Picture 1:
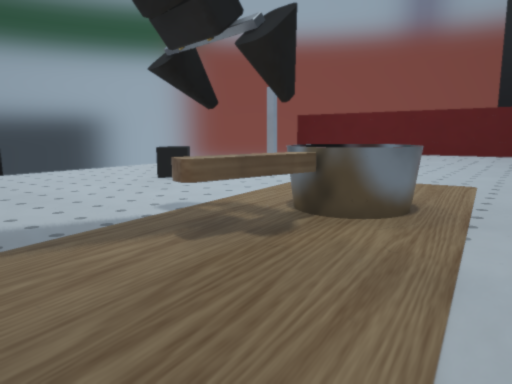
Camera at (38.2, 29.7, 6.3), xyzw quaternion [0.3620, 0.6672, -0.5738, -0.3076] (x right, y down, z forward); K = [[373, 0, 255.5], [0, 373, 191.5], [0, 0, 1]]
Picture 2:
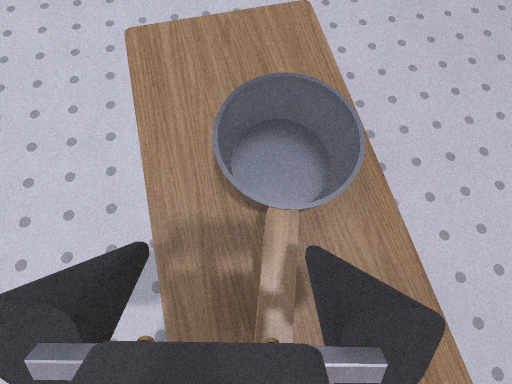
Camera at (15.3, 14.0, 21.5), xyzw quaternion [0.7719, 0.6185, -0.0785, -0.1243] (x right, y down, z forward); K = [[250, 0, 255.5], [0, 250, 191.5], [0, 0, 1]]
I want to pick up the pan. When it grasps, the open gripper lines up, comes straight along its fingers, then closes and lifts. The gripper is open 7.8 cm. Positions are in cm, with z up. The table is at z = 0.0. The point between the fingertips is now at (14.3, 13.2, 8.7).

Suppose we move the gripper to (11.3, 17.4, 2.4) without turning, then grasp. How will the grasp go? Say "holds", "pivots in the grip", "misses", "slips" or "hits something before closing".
holds

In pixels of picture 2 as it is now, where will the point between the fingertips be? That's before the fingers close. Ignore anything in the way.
(278, 205)

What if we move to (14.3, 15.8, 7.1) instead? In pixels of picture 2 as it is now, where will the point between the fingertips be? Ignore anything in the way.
(274, 242)

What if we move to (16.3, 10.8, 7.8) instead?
(189, 303)

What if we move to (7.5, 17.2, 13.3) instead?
(283, 56)
